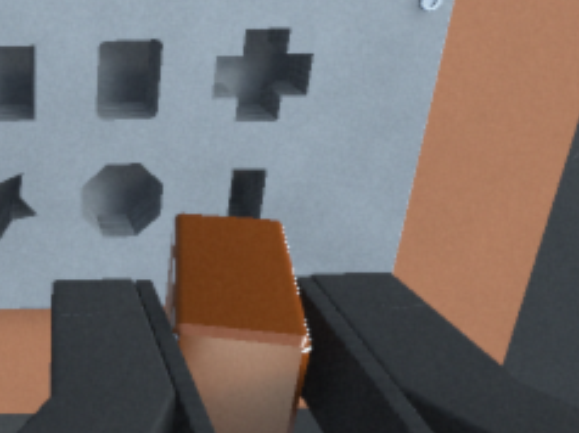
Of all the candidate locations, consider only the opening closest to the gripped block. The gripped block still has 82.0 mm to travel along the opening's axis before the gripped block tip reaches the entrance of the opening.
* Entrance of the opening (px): (128, 80)
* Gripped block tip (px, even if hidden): (220, 272)
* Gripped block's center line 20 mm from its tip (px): (228, 373)
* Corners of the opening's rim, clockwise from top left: (98, 41), (163, 39), (157, 118), (95, 120)
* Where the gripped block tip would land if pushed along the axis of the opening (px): (111, 86)

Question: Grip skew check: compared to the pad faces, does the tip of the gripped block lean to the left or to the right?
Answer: Right

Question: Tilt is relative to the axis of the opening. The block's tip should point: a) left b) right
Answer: a

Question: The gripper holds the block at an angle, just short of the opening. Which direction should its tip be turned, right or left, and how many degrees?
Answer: Left, 13 degrees

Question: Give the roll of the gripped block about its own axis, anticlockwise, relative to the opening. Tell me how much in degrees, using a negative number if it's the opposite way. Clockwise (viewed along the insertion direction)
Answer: 0

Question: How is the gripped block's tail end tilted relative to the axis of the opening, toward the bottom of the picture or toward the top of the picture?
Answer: Down

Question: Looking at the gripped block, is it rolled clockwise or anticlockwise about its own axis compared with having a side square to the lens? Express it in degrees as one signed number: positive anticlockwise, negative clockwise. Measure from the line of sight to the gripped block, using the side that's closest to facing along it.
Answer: -10

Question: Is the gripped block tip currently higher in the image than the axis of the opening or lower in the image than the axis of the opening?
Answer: Lower

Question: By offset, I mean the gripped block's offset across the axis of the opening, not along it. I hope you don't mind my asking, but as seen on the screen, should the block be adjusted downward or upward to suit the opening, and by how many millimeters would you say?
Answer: Upward, 1.3 mm

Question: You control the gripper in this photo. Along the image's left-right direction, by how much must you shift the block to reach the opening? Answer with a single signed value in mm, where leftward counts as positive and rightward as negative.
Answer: -3.7 mm
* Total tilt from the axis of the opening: 13°
